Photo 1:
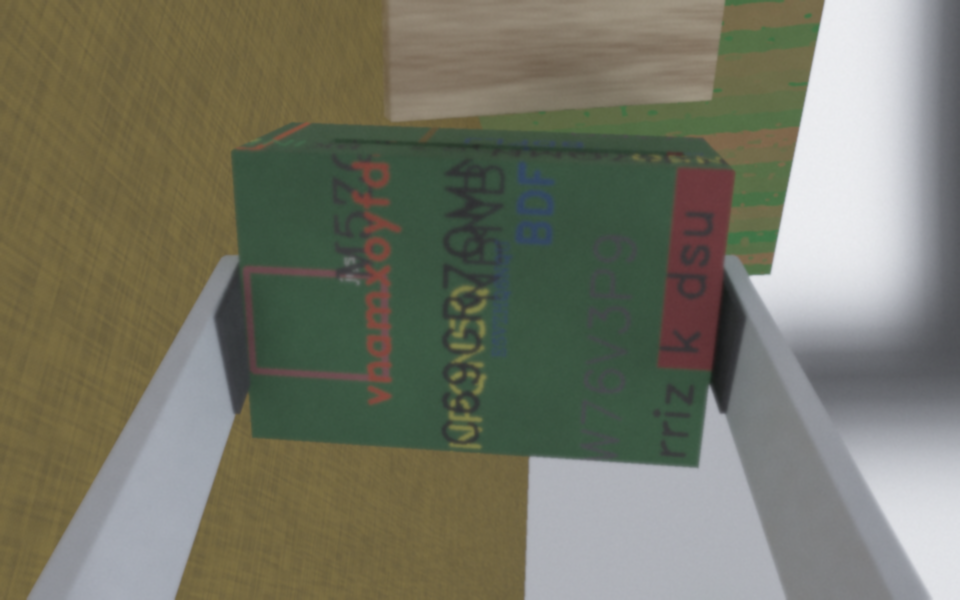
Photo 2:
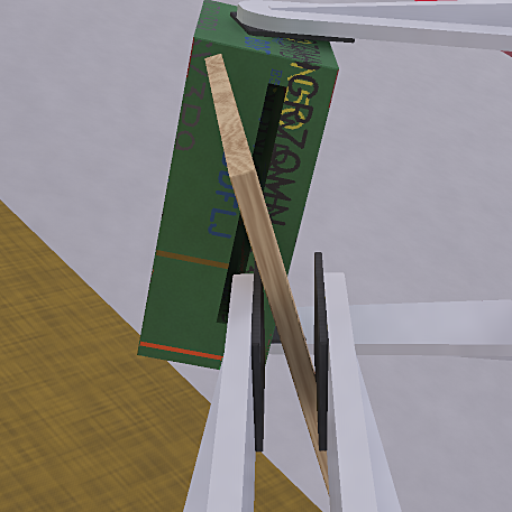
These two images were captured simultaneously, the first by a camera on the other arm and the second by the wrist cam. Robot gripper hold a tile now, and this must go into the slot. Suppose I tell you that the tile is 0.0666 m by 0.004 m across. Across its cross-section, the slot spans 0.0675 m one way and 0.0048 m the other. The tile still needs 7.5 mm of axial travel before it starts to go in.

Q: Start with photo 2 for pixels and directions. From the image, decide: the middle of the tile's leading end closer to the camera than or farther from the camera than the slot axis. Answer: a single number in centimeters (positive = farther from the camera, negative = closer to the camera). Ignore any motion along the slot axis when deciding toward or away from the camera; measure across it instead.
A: -0.97
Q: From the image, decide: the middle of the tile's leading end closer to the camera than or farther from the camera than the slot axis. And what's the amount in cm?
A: closer, 0.97 cm
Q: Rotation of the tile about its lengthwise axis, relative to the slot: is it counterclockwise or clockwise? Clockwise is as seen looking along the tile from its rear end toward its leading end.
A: counterclockwise
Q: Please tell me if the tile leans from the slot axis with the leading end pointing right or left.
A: left
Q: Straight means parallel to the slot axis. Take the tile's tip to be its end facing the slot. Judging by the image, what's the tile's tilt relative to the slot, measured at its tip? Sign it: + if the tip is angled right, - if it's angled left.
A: -5°
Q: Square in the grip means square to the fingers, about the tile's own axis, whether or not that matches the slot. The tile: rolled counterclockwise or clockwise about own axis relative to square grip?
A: counterclockwise
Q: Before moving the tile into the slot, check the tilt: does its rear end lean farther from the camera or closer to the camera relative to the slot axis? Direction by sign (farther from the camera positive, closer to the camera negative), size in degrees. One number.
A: +1
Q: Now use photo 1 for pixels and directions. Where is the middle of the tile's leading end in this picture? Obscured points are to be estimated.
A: [558, 108]
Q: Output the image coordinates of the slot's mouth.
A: [505, 147]
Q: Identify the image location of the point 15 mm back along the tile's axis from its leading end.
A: [563, 25]
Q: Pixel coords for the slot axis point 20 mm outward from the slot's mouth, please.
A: [508, 37]
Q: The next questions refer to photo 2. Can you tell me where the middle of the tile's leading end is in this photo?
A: [251, 185]
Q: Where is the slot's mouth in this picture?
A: [249, 211]
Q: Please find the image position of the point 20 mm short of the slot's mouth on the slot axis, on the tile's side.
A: [249, 240]
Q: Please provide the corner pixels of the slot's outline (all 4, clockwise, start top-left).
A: [268, 83], [287, 87], [233, 325], [216, 322]
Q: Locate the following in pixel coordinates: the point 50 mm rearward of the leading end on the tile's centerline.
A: [273, 267]
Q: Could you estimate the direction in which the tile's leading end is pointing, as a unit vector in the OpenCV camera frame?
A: [-0.11, -0.47, 0.87]
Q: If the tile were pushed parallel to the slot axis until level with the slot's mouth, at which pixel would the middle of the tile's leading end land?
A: [251, 176]
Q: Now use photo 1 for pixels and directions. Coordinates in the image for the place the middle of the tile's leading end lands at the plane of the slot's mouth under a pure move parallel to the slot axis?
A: [555, 148]
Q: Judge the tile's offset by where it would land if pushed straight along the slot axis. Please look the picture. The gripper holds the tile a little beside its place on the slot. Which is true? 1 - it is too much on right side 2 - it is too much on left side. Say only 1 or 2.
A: 1
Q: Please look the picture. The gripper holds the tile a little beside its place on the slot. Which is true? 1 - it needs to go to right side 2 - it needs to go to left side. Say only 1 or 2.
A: 2
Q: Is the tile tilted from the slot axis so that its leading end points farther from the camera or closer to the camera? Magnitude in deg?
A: farther, 5°
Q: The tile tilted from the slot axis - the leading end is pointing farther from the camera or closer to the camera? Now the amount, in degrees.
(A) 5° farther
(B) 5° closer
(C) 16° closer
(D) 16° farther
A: A
